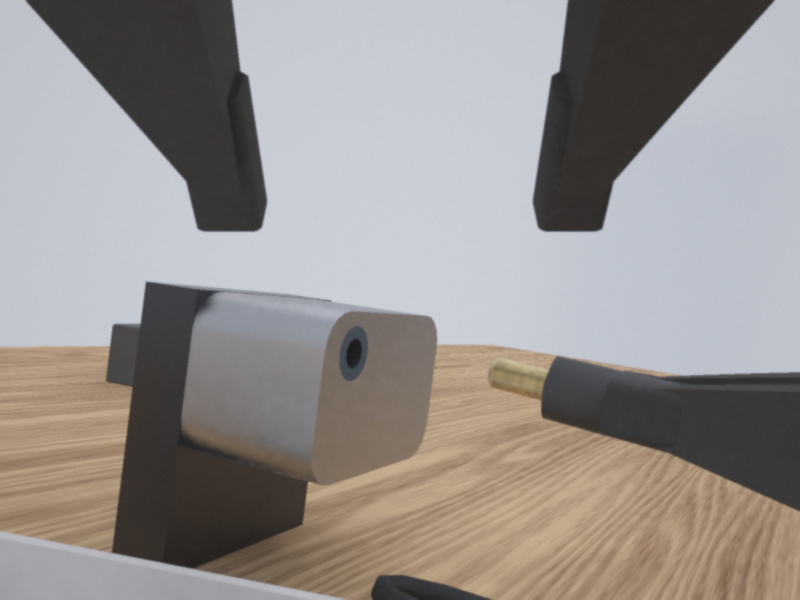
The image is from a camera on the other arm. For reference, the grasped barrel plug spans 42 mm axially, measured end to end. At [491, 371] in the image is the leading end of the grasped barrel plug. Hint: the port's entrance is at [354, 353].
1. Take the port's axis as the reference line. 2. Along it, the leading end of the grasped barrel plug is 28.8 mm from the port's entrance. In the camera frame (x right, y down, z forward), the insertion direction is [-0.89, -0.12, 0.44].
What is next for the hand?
Tilt the grasped barrel plug's rear end 4 deg toward the top of the picture, pivoting on its tip. Move the grasped barrel plug 1 mm toward the bottom of the picture and 1 mm to the far side. Then slide it straight in.
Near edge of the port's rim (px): [346, 352]
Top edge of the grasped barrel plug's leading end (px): [494, 361]
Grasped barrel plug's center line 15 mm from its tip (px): [574, 393]
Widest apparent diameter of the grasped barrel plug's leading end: 22 px
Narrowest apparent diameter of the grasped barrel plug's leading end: 7 px
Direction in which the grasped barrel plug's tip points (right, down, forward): [-0.88, -0.20, 0.44]
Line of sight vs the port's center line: 61 deg
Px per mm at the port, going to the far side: 2.5
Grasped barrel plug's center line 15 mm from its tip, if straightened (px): [575, 386]
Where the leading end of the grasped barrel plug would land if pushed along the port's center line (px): [352, 347]
